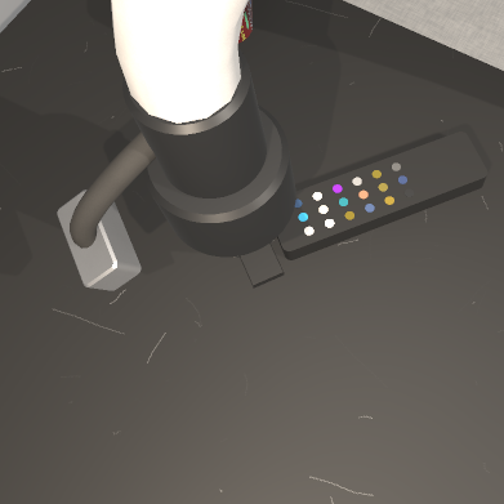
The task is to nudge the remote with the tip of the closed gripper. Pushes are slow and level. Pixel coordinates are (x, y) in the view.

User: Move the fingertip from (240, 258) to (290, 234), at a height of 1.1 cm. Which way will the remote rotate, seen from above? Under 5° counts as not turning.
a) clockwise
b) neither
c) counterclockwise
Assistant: b
